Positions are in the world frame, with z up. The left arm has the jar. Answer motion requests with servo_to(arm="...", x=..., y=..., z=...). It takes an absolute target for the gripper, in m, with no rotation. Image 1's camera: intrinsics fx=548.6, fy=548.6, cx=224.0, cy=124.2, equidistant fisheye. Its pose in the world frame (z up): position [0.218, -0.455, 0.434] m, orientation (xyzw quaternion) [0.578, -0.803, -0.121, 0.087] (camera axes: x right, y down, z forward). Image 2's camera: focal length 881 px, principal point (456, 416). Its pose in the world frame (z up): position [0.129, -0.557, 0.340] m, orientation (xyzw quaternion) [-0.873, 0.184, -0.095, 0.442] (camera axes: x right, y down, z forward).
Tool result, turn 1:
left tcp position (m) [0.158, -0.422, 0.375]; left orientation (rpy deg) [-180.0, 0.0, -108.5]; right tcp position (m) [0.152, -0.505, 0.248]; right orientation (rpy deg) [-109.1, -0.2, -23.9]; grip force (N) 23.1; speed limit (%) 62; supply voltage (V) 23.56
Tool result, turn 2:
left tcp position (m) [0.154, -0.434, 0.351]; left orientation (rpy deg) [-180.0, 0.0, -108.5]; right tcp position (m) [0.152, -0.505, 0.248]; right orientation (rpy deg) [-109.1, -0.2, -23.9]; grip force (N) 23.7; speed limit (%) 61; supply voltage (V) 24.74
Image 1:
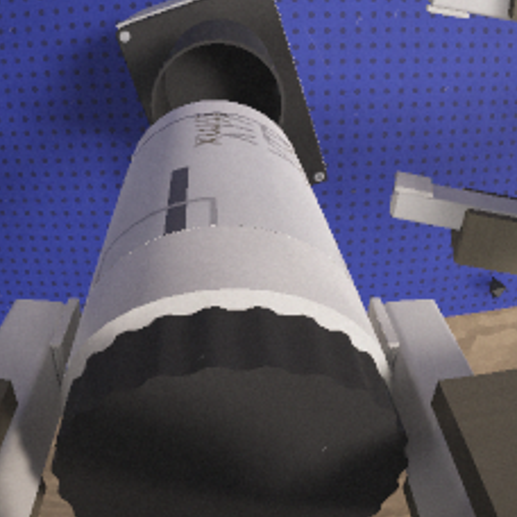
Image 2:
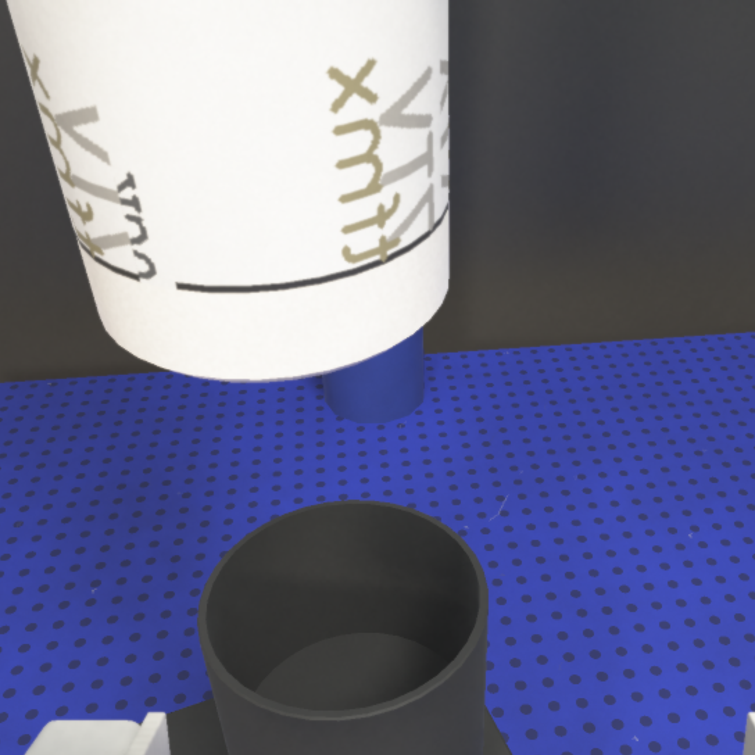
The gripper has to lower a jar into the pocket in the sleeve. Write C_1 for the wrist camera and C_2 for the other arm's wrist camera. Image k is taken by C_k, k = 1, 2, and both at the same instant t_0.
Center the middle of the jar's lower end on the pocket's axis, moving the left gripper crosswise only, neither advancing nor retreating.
servo_to(arm="left", x=0.159, y=-0.436, z=0.351)
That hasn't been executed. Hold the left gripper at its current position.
servo_to(arm="left", x=0.154, y=-0.434, z=0.351)
